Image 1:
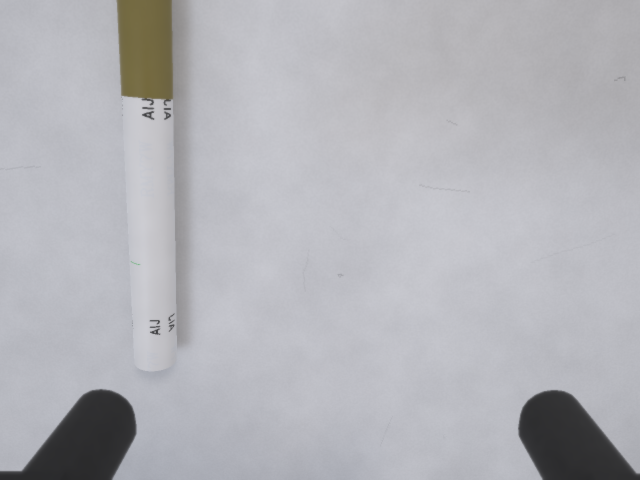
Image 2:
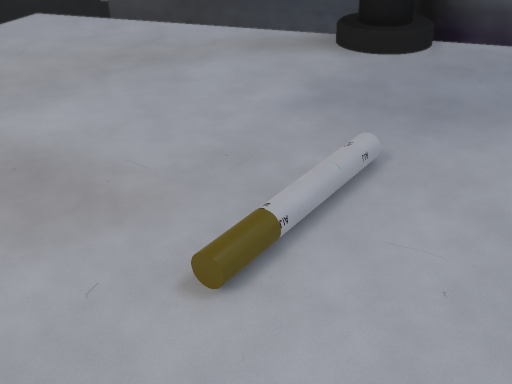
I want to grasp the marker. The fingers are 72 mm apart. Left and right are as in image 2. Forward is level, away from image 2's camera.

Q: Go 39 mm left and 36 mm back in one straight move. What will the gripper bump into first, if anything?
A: Nothing
